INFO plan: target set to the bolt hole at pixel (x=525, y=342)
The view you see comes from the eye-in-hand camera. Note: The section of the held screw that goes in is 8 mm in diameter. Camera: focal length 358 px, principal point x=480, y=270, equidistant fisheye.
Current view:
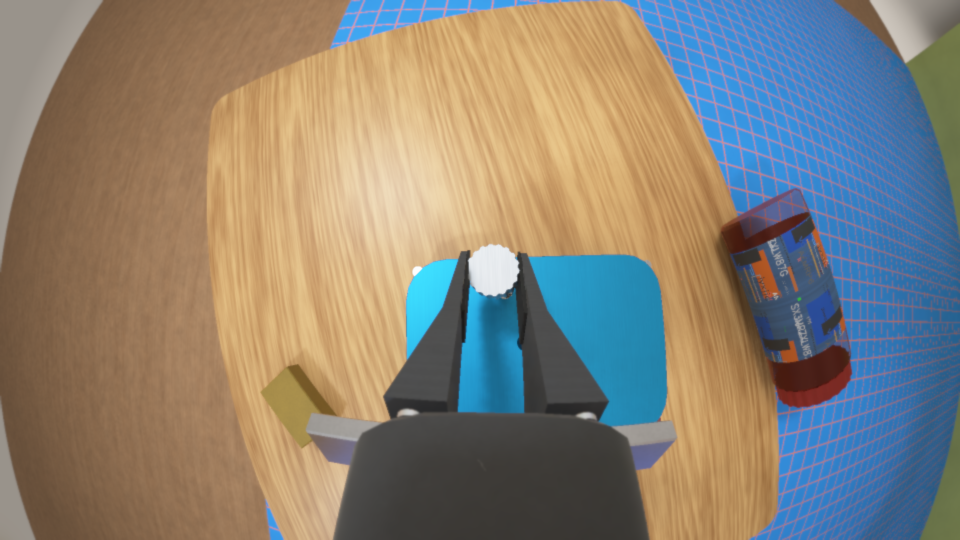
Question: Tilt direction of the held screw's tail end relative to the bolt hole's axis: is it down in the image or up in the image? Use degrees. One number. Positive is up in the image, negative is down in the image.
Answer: 2
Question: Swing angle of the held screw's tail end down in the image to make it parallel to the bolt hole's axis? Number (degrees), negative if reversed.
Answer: 2
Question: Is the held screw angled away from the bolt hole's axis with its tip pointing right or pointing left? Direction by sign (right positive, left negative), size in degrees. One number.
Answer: 10
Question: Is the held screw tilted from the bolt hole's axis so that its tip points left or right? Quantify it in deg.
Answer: 10° right
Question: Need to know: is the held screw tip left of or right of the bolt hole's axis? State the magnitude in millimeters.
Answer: 9.6 mm left
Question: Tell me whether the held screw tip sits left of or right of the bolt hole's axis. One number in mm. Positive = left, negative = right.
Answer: 9.6
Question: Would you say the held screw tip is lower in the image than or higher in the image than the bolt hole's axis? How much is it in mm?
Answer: 24.0 mm higher
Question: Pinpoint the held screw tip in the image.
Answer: x=505, y=290
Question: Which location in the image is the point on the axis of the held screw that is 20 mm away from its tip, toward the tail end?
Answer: x=499, y=281
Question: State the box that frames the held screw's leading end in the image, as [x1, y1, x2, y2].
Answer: [496, 282, 513, 298]
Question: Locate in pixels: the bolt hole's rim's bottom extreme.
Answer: x=525, y=351
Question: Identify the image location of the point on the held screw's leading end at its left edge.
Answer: x=496, y=291
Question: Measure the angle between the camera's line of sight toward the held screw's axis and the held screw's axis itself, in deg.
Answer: 13
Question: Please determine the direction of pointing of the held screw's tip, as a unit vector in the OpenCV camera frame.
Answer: [0.18, 0.25, 0.95]
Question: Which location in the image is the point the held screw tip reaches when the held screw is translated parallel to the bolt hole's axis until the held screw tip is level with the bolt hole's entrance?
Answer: x=504, y=291
